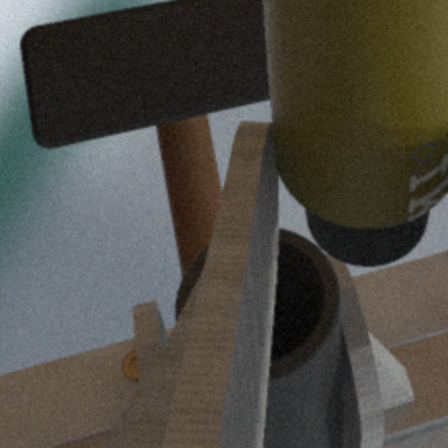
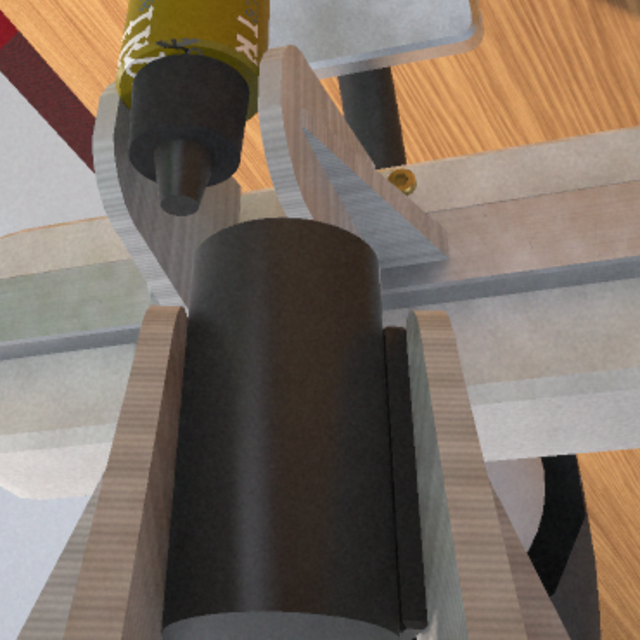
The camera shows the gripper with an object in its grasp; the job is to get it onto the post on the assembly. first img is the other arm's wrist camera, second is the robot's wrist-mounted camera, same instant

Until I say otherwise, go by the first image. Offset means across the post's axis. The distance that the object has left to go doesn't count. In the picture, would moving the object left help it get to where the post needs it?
No
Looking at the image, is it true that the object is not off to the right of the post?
Yes
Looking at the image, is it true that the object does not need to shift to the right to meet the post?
No
